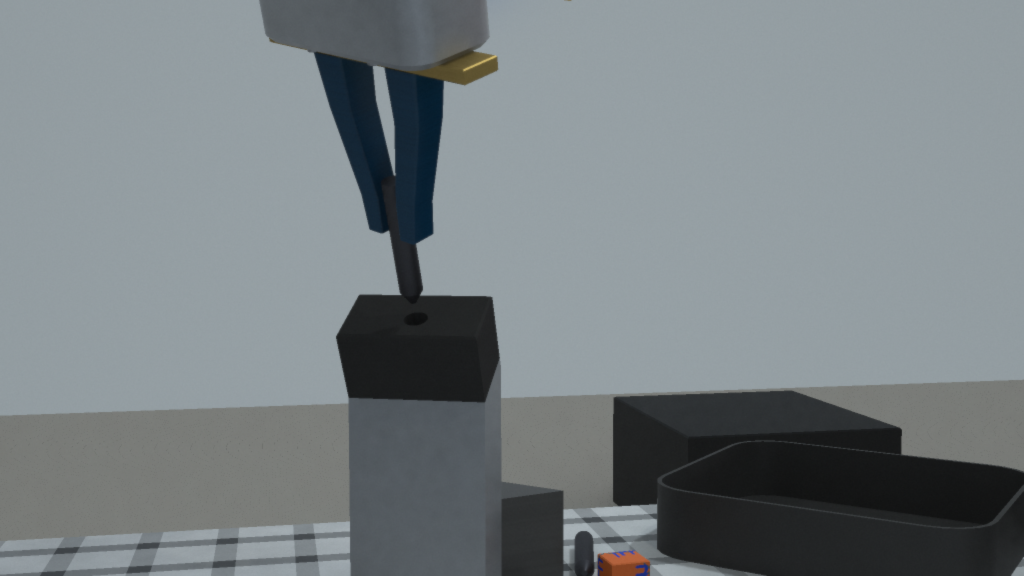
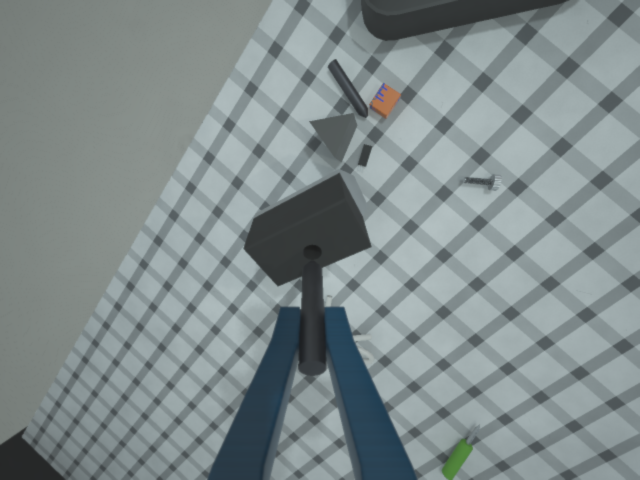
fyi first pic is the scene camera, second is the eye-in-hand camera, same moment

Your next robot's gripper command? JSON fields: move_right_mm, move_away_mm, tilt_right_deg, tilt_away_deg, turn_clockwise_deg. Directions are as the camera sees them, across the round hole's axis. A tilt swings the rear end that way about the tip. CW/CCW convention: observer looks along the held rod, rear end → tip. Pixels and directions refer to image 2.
{"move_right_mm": -0.1, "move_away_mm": 0.1, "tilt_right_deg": 0, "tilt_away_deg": 0, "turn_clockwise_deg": 0}
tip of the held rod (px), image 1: [413, 302]
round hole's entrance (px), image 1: [415, 318]
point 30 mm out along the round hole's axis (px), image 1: [406, 260]
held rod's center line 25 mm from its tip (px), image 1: [405, 252]
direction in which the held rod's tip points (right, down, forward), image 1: [0.10, 0.85, 0.51]
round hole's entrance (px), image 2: [312, 252]
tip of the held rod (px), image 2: [312, 262]
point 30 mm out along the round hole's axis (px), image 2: [312, 291]
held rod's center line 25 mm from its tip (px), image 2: [312, 297]
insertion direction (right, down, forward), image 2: [0.00, -0.60, 0.80]
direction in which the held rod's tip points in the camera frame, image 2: [0.00, -0.60, 0.80]
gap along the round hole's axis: 0.0088 m
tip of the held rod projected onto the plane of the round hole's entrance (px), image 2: [312, 252]
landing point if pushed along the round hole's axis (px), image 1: [416, 318]
